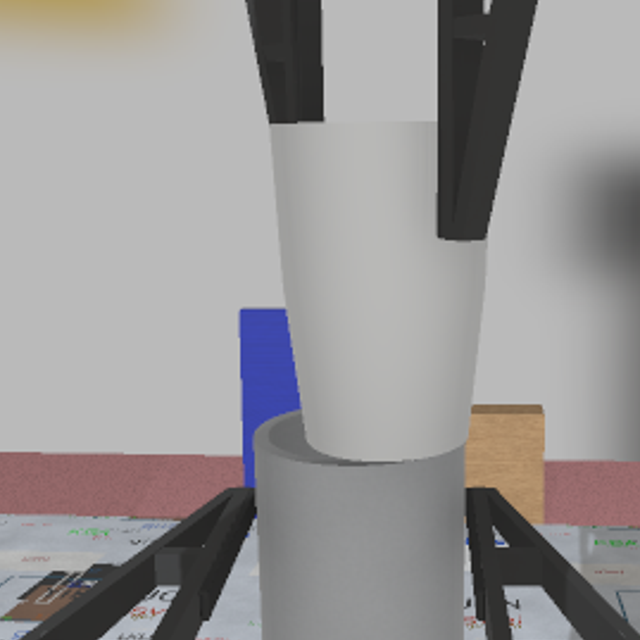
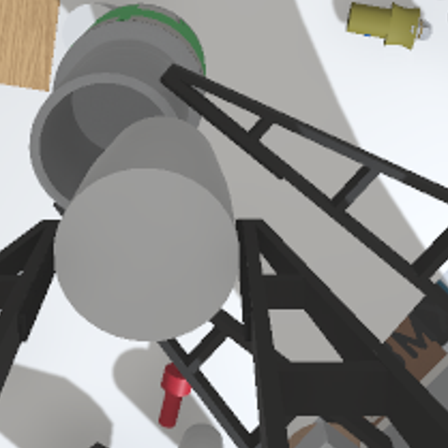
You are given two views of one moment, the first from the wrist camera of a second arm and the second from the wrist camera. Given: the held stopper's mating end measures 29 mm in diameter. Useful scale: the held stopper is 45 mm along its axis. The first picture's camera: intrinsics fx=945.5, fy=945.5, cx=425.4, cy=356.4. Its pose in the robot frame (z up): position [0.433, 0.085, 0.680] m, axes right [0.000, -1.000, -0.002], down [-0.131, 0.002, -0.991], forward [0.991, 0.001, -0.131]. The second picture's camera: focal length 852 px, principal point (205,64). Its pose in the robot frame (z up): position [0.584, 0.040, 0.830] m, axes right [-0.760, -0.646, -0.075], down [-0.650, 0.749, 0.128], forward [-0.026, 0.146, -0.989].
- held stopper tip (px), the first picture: (387,434)
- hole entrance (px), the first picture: (360,430)
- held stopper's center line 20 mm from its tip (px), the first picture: (385,302)
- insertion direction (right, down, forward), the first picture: [0.00, 0.98, 0.22]
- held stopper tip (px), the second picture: (161,169)
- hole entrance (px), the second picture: (107,148)
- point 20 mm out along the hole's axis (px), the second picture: (95,177)
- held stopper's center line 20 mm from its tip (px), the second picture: (156,202)
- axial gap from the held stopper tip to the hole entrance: 3 mm
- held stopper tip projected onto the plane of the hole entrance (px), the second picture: (162,165)
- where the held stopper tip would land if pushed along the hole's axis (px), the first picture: (387,454)

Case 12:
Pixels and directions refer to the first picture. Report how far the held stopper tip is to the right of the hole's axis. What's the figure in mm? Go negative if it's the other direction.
4

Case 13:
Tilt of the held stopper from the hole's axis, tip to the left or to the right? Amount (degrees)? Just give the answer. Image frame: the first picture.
right, 1°

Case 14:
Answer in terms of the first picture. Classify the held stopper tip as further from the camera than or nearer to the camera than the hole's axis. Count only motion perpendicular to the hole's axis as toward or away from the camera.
nearer

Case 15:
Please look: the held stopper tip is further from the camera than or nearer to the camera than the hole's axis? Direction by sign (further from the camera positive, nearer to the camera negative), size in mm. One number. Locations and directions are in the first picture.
-12
